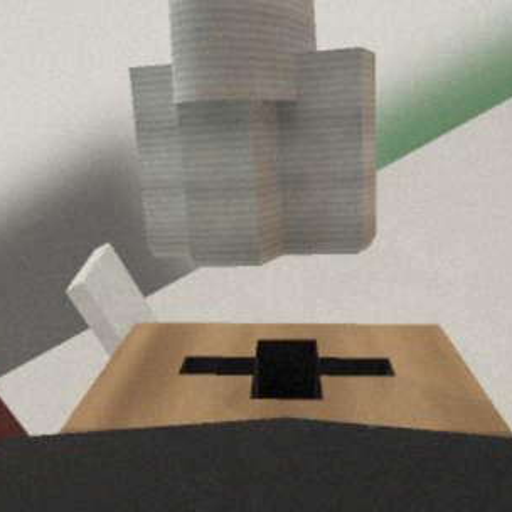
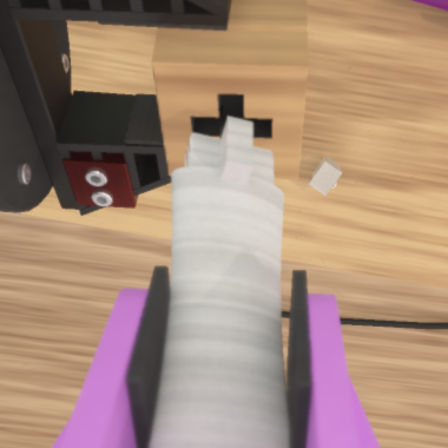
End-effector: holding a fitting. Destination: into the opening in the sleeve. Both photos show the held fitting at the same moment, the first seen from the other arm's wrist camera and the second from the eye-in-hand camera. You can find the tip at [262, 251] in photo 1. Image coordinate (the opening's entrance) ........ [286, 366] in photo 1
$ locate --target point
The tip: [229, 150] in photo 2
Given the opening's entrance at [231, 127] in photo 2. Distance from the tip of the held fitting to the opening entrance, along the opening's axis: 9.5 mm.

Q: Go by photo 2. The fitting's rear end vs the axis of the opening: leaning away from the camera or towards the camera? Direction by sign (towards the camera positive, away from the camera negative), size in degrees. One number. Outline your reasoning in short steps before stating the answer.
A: If it were straight, the fitting would be seen about 43° from end-on
It's seen about 40° from end-on
Its rear end leans 43 - 40 = 3° towards the camera, so its tip points away from the camera
Answer: 3
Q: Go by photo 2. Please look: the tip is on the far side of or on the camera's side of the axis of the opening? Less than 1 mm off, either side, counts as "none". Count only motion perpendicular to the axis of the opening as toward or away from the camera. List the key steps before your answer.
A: Photo 2: tip at [229, 150], opening at [231, 127]
Photo 1: tip at [262, 251], opening at [286, 366]
Let g be the gap along the axis, d the offset away from photo 2's camera, and s the offset to the right in photo 2
s ≈ -0.1 mm
In photo 2 it looks 4.7 mm out along the axis: 0.66 g + 0.75 d = 4.7
In photo 1 it looks 9.1 mm out along the axis: 0.96 g - 0.02 d + 0.28 s = 9.1
Solving: g = 9.5 mm, d = -2.1 mm
Answer: Camera's side
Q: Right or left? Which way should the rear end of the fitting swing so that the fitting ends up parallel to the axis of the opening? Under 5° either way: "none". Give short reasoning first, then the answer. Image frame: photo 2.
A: Tip at [229, 150]
50 mm back along its center line: [225, 349]
If it were straight, that would be at [214, 358]
The difference has a component of 10.4 px right
At about 5.92 px/mm, that's 10.4 / 5.92 = 1.8 mm
Its rear end leans asin(1.8 / 50) = 2° that way, so its tip points left
Answer: none
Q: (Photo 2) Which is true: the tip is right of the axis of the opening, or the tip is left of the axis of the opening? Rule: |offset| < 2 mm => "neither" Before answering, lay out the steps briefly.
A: Tip at [229, 150], opening at [231, 127]
Gap along the axis ≈ 9.5 mm
Pushed straight in, it lands at [231, 120]
Its miss has a component of 0.6 px left
Scale that way ≈ 4.54 px/mm
Offset = 0.6 / 4.54 = 0.1 mm
Answer: neither
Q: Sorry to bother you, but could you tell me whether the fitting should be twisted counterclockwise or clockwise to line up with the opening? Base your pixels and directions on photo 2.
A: Counterclockwise
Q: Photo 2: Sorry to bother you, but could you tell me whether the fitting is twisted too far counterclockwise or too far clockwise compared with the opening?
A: Clockwise
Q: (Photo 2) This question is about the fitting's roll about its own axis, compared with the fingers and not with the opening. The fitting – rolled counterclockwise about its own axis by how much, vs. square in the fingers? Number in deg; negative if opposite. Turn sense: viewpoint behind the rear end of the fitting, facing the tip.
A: -16
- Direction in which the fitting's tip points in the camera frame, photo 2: [-0.02, -0.82, 0.57]
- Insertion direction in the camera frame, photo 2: [0.02, -0.85, 0.52]
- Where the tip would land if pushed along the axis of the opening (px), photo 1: [262, 365]
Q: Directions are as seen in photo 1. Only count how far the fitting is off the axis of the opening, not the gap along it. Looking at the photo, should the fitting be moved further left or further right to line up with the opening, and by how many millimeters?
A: Further right, 2.0 mm
